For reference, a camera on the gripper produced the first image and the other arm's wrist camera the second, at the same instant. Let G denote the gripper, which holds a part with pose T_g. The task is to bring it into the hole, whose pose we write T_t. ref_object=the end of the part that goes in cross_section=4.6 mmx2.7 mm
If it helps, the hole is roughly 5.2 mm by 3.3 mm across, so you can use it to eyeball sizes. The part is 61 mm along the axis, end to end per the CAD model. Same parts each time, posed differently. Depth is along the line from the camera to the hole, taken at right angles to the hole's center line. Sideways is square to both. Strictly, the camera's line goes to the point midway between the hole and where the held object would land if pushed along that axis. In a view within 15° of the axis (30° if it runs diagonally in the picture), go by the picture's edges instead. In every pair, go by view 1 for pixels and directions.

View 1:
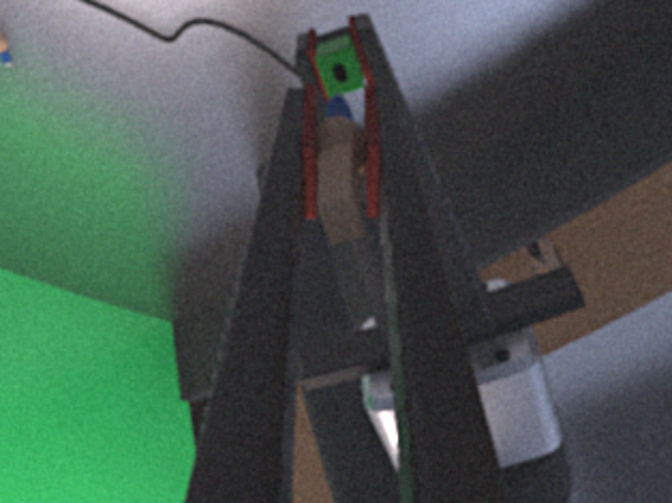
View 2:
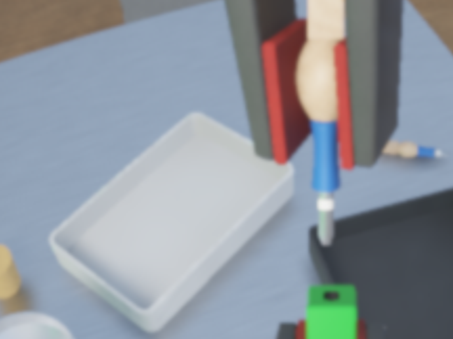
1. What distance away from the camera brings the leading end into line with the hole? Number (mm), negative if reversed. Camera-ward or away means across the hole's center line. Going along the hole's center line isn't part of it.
-2.8

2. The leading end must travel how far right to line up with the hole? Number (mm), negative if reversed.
0.1
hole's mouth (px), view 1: (340, 73)

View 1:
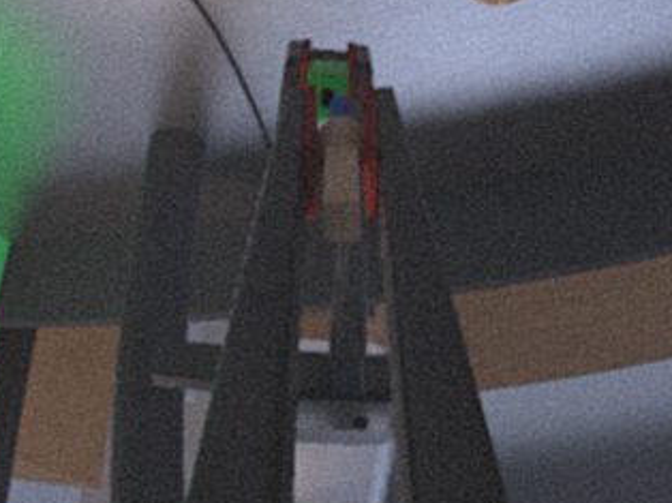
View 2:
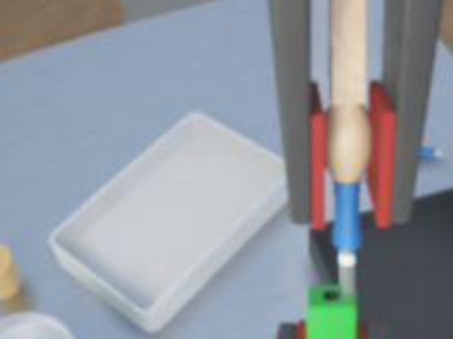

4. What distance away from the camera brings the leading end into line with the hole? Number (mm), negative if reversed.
-0.3

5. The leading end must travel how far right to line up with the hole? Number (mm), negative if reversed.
-3.1
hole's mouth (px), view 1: (327, 97)

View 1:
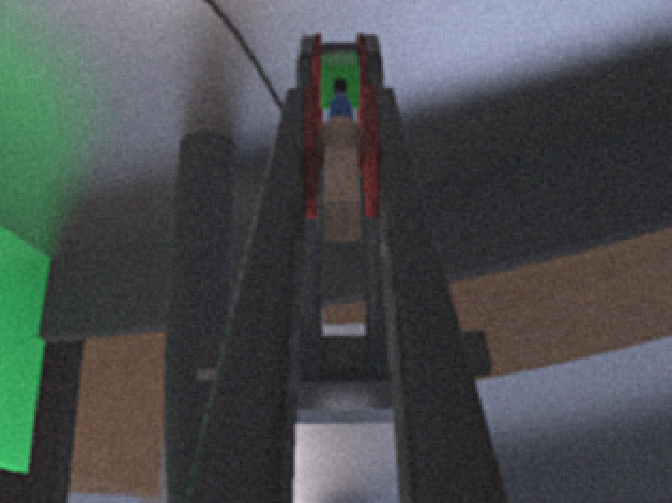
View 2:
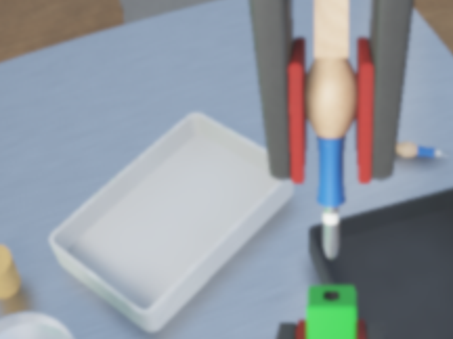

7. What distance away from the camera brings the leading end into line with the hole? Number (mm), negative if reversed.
0.0

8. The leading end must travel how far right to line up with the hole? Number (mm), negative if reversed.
0.0
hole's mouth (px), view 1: (340, 88)

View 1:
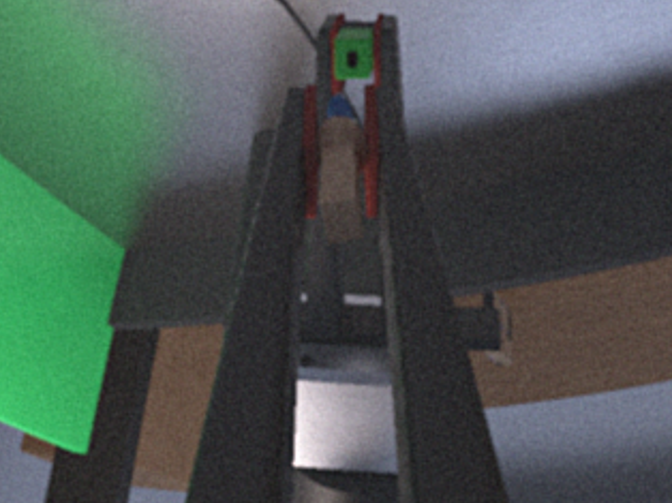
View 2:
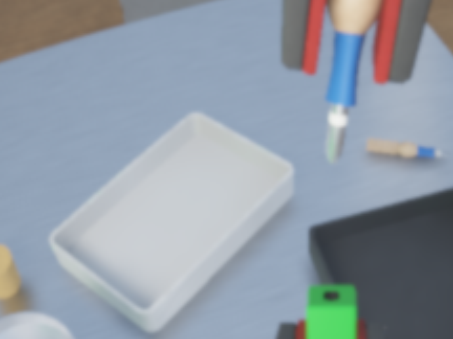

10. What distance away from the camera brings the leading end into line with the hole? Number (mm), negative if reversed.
-2.3

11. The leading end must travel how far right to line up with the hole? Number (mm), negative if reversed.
-1.2
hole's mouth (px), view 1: (352, 59)

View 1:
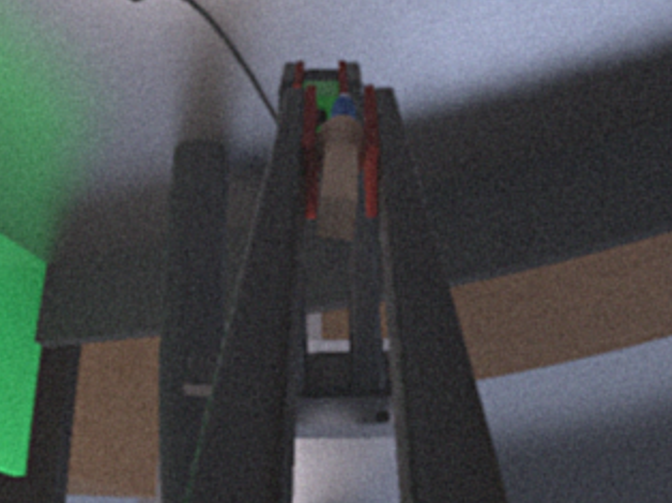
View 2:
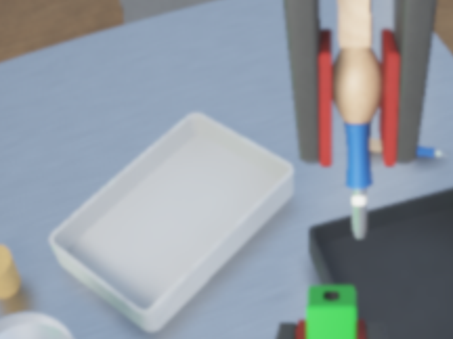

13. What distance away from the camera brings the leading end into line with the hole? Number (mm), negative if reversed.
7.8

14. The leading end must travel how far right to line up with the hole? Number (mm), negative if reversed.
-5.6
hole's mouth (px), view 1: (320, 117)
